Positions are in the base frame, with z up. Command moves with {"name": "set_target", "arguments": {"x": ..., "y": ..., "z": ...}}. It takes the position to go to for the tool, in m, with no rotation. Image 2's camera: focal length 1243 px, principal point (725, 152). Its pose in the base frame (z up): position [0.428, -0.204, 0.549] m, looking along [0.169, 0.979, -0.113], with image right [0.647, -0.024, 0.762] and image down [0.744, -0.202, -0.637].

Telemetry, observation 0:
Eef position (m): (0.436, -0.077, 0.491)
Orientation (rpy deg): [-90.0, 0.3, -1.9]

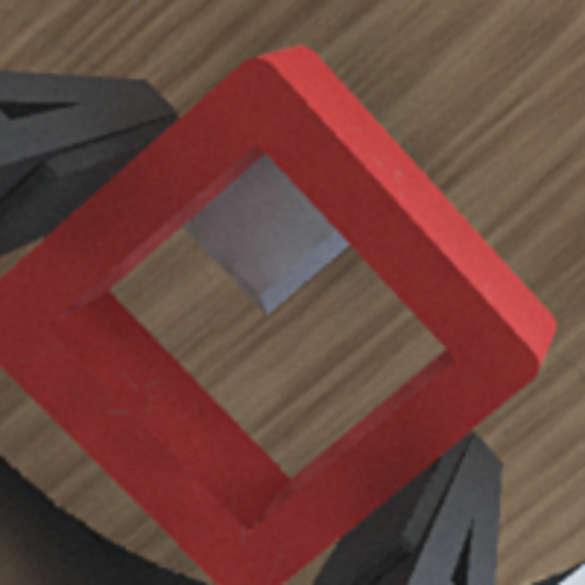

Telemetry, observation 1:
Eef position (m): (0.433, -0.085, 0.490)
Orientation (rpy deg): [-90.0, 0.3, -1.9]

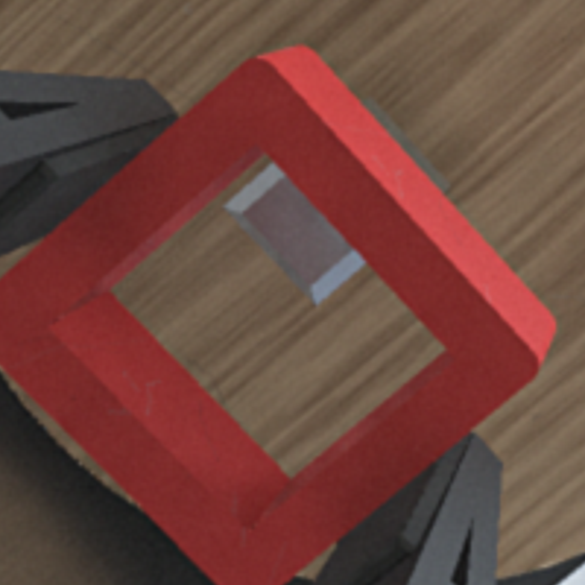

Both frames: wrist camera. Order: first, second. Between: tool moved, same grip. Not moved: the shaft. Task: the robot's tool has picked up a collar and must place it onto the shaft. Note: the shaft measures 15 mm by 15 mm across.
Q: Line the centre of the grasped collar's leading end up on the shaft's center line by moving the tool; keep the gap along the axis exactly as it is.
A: {"name": "set_target", "arguments": {"x": 0.427, "y": -0.085, "z": 0.493}}

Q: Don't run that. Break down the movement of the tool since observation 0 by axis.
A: (-0.003, -0.008, -0.001)

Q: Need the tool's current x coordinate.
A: 0.433 m

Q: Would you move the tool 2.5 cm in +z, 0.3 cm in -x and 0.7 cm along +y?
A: {"name": "set_target", "arguments": {"x": 0.430, "y": -0.078, "z": 0.515}}
